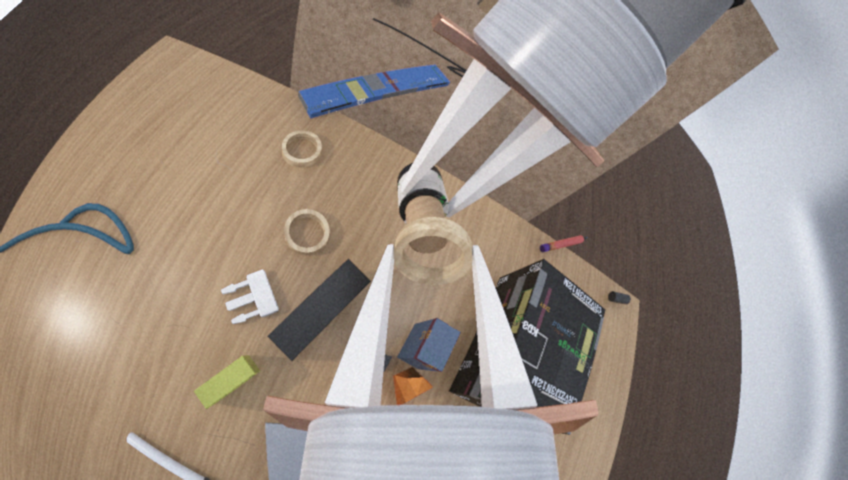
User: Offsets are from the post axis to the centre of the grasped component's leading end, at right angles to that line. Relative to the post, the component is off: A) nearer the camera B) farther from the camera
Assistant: B
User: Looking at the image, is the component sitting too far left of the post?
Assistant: No
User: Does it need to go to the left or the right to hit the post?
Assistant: left
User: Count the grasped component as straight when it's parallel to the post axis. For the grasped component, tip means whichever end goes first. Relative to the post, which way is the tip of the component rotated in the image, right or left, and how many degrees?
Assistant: Right, 9 degrees
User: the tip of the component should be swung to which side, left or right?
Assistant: left
